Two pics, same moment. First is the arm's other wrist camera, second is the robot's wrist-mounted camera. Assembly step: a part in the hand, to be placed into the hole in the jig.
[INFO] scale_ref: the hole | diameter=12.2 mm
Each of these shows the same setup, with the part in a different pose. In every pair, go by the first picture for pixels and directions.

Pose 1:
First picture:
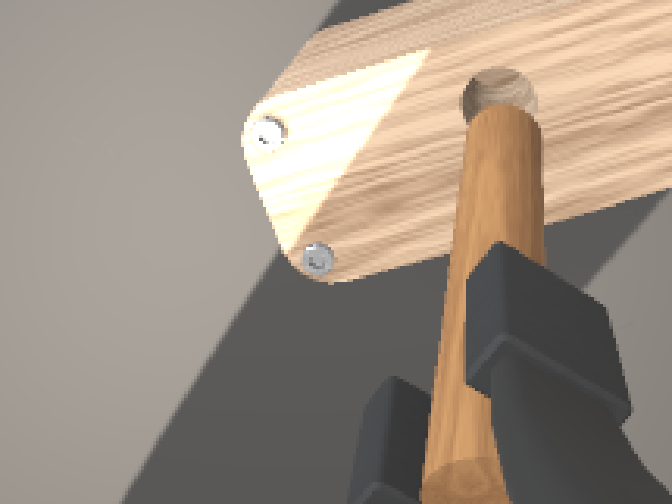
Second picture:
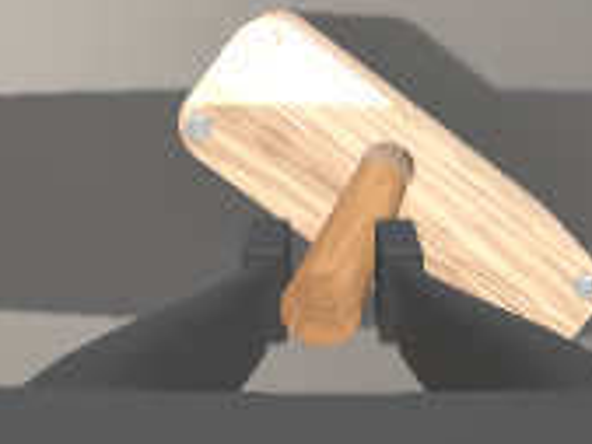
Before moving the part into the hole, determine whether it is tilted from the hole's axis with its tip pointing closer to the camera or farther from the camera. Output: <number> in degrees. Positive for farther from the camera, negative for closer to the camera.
-9.0

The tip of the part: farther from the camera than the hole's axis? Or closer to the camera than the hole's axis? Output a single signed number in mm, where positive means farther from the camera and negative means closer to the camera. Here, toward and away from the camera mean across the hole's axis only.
3

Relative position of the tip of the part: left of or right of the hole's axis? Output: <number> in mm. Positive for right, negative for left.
0

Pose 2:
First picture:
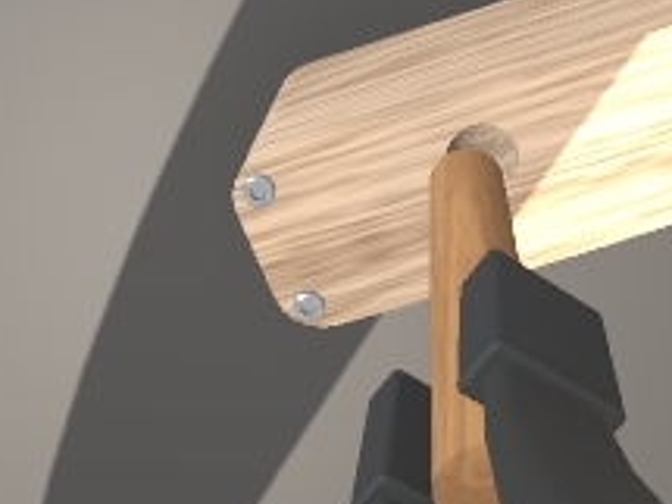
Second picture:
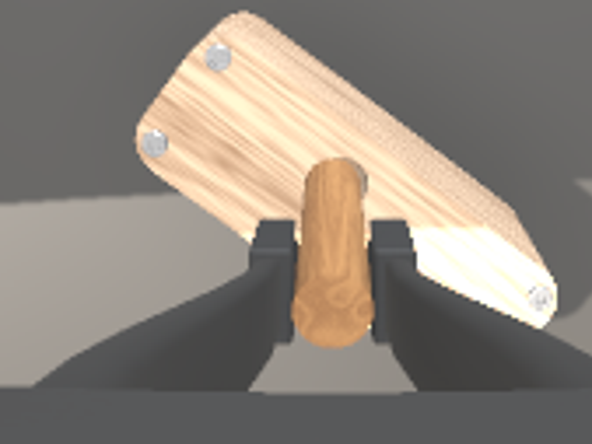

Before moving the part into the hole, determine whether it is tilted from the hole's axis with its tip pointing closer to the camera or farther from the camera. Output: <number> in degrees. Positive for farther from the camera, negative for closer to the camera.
0.0

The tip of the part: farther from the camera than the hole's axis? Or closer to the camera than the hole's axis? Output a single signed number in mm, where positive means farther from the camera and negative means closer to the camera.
0

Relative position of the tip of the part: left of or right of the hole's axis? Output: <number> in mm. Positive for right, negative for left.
-3

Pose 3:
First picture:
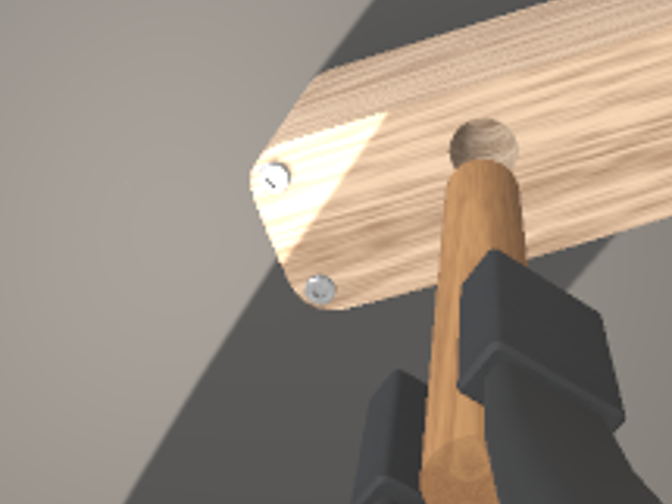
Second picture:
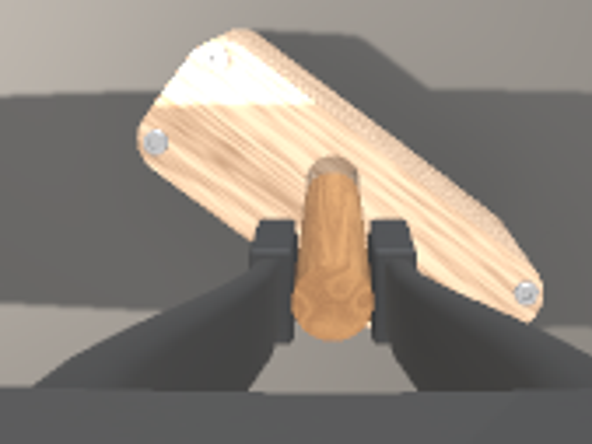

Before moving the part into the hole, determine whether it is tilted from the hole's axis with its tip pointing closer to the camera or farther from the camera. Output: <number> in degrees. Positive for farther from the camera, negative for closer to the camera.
-0.3

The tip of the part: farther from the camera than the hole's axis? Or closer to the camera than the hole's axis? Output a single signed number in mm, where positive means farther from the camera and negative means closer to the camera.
0

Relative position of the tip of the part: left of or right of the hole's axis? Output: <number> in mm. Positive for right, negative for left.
0

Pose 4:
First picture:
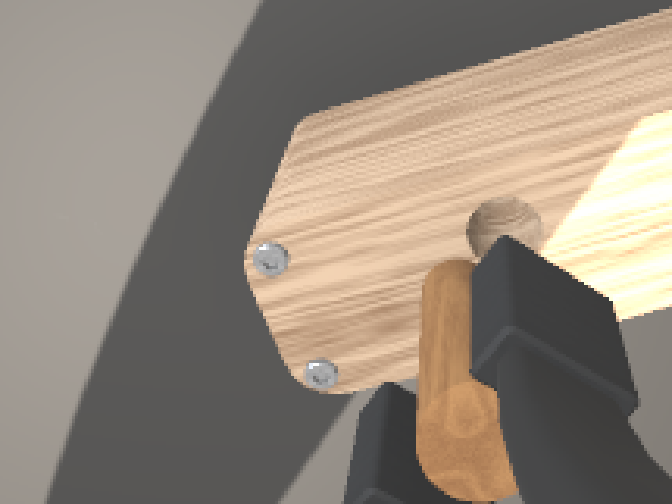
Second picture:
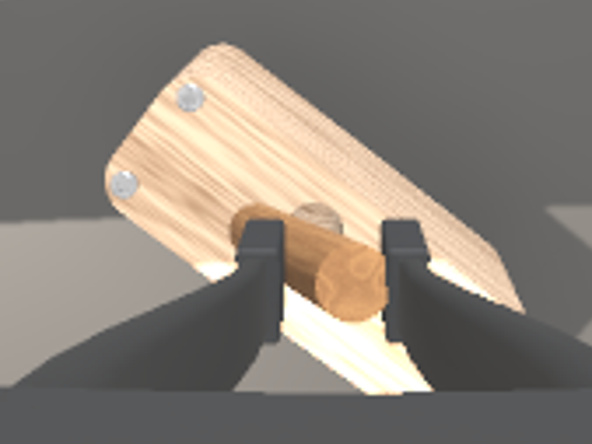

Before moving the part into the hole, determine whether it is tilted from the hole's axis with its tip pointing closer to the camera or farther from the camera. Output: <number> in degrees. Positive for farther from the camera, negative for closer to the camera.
19.0

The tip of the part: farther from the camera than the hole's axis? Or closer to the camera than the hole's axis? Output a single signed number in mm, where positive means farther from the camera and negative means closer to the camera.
8

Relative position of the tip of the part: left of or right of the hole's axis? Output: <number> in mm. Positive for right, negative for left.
-8
